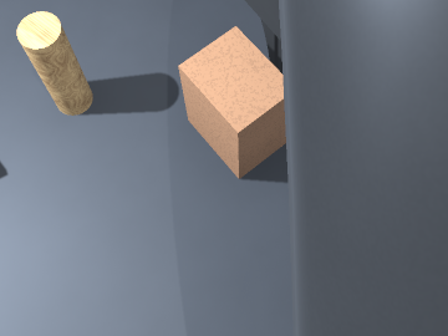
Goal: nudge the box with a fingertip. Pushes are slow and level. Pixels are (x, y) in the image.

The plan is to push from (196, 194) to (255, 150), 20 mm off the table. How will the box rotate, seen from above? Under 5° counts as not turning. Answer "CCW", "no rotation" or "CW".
CCW

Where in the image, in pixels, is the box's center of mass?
(237, 105)

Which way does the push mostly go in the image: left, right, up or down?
right
